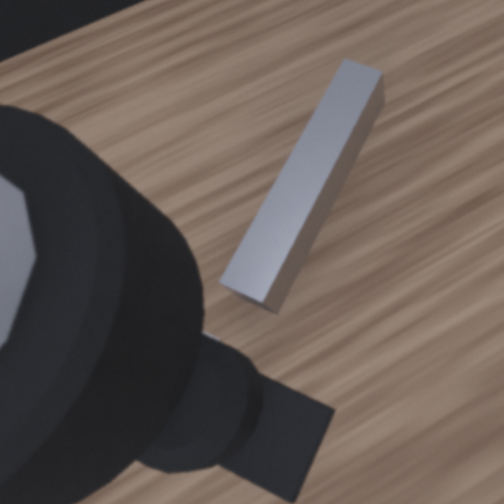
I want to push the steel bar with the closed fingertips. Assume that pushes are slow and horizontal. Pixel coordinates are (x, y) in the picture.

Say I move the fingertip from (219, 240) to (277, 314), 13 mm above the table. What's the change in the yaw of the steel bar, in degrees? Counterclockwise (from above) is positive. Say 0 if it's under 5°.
23
